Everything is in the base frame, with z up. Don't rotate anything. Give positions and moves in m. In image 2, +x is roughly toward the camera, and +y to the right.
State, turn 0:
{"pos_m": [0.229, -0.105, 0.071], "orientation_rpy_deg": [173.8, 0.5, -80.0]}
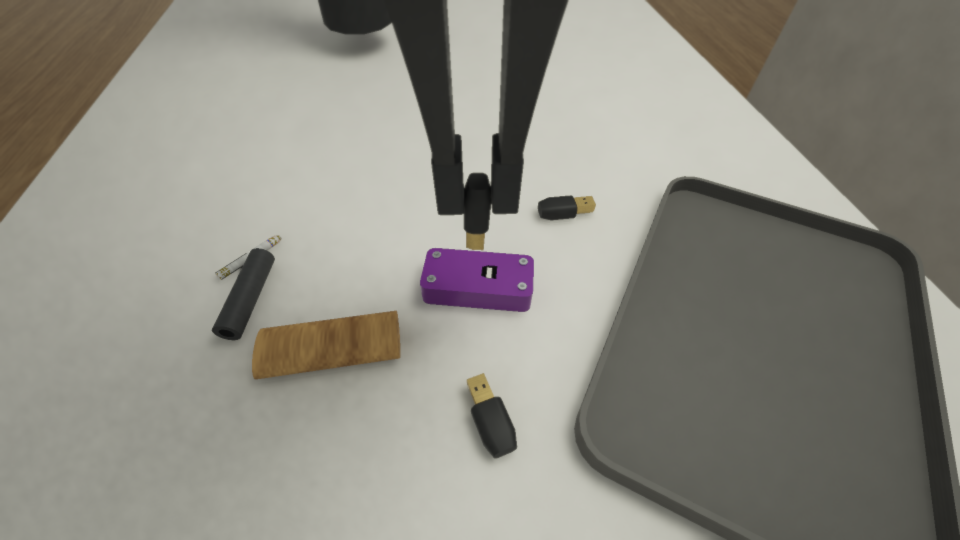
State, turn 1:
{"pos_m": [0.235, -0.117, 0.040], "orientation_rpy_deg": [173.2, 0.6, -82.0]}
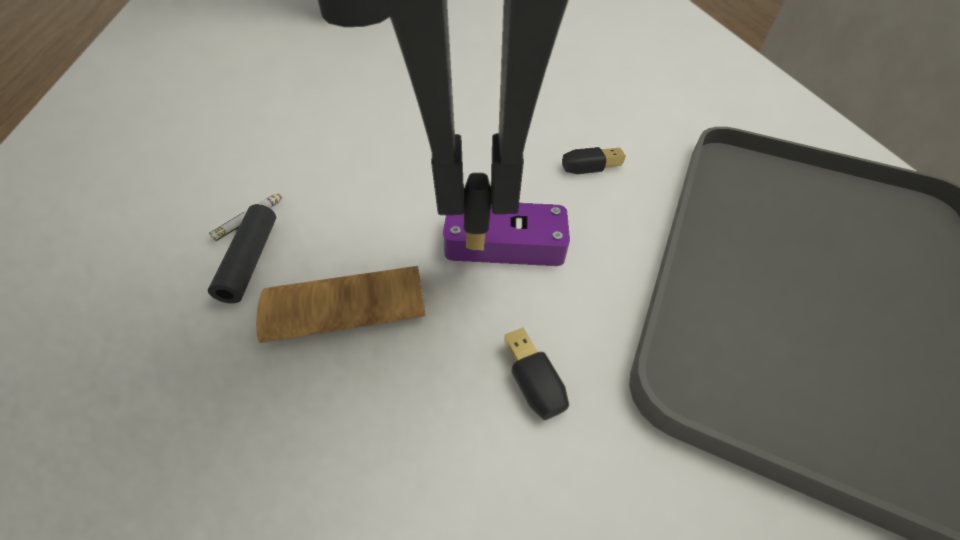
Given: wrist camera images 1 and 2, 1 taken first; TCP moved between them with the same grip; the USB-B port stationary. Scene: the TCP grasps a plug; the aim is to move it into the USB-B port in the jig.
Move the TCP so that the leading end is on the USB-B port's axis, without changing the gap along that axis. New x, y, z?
[0.218, -0.099, 0.040]
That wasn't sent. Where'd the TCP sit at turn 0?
[0.229, -0.105, 0.071]
